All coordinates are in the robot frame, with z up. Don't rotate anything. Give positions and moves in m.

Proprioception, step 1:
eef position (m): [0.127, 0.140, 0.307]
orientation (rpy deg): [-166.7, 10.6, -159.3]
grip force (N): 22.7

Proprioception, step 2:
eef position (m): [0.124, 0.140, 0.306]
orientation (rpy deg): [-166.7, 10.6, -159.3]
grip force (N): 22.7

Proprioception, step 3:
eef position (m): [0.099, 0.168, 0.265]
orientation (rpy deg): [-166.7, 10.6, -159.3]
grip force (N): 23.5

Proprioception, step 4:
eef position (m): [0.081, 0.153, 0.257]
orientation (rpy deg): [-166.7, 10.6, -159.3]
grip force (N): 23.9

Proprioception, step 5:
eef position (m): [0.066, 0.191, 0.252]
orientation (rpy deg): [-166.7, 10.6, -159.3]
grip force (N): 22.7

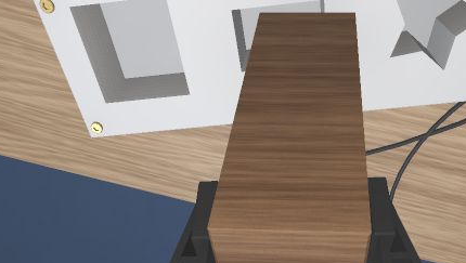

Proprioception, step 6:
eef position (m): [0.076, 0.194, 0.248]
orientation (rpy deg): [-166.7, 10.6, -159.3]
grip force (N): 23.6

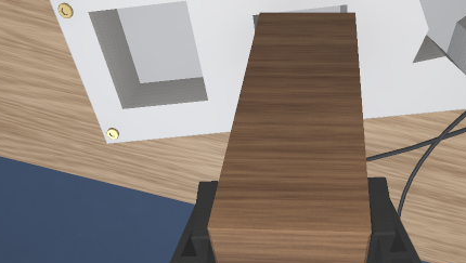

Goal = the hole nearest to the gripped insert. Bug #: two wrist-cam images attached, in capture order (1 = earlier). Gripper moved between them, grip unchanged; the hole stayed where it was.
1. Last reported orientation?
[-166.7, 10.6, -159.3]
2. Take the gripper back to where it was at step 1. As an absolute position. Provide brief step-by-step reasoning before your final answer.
Now at [0.076, 0.194, 0.248]
Move by [0.051, -0.054, 0.059]
x: 0.076 + 0.051 = 0.127
y: 0.194 - 0.054 = 0.140
z: 0.248 + 0.059 = 0.307
=> [0.127, 0.140, 0.307]
